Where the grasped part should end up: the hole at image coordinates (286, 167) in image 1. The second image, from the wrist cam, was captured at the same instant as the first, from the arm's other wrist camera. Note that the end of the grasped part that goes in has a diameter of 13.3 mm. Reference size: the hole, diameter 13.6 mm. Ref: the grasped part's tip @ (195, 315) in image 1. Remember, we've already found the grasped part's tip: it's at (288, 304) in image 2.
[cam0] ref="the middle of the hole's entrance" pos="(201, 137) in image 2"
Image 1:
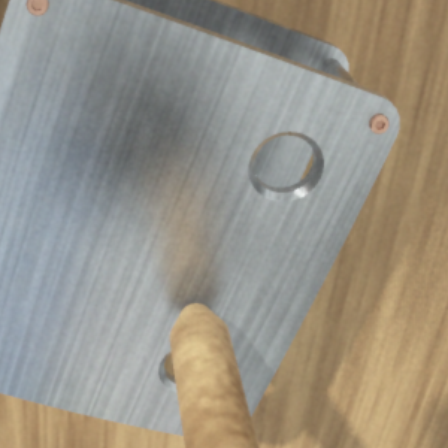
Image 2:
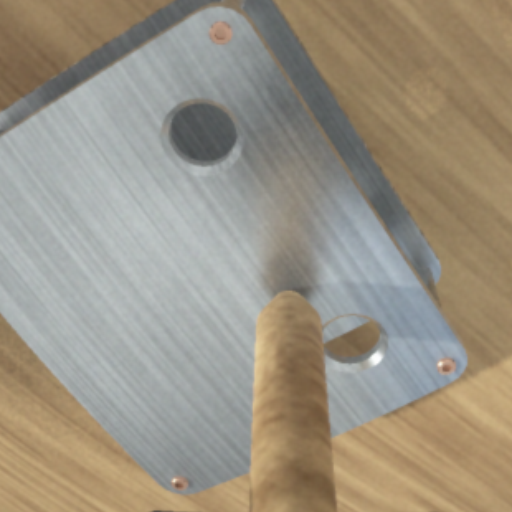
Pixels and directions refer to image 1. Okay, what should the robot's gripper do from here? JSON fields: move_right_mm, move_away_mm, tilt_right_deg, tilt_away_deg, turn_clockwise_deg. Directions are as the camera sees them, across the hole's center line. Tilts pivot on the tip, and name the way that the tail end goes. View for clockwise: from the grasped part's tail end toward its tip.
{"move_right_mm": 28.1, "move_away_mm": -30.4, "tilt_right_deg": -1, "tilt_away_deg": -1, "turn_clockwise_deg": 0}
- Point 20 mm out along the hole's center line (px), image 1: (307, 211)
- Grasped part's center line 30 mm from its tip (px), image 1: (212, 404)
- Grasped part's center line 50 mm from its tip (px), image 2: (292, 468)
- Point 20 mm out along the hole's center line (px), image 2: (188, 181)
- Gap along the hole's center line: 1.3 mm
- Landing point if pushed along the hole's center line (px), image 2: (288, 301)
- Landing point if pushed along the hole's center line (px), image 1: (194, 312)
